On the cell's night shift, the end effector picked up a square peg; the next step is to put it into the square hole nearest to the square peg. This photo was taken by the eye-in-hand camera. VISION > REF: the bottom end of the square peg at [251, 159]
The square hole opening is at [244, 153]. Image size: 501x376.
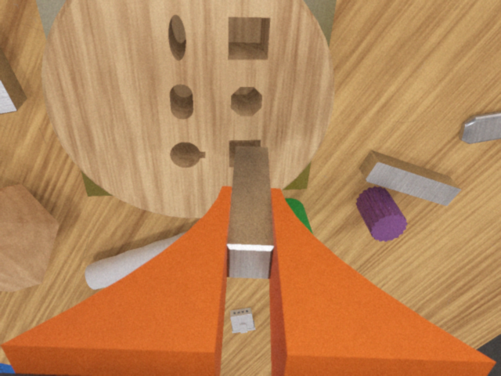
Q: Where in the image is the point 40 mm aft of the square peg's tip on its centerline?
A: [249, 239]
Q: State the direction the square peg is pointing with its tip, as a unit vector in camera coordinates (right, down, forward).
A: [0.01, -0.56, 0.83]
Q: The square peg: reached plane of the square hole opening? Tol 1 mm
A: no
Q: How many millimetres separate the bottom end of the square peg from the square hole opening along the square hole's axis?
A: 9.6 mm
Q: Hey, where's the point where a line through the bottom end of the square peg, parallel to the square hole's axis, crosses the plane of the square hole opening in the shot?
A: [248, 145]
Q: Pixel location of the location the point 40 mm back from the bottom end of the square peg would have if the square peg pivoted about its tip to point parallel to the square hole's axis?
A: [268, 243]
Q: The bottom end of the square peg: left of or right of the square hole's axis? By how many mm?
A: right, 1.9 mm
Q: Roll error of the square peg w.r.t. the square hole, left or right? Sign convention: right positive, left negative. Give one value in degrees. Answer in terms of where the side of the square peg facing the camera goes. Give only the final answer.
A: 0
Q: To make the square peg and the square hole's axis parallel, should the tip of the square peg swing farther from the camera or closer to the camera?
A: closer
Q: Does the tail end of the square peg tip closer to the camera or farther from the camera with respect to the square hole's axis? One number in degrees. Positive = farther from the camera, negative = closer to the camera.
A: -3
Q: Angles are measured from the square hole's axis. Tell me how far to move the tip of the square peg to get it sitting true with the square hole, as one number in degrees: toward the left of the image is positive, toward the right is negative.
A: 6°
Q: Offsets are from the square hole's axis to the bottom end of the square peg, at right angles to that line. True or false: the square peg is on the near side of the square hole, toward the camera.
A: True
